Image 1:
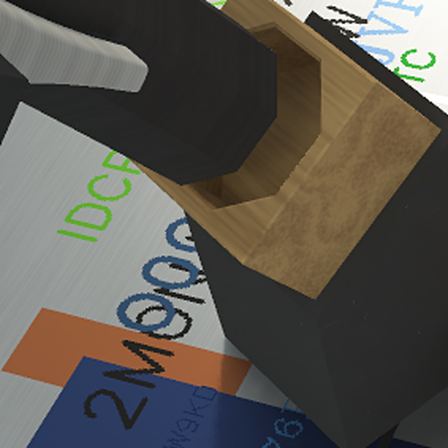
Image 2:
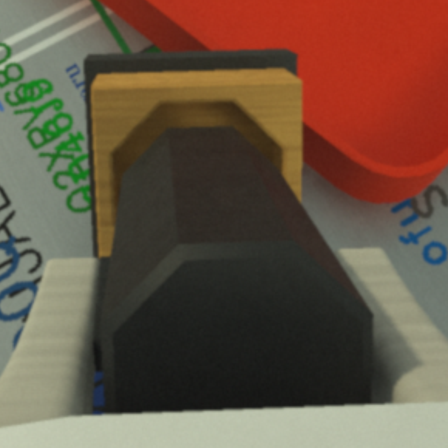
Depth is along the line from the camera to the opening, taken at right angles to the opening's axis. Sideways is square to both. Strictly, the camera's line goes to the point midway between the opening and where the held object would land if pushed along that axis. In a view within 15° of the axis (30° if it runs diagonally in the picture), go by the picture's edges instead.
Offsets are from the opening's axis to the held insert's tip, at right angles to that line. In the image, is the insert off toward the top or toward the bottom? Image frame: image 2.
Bottom
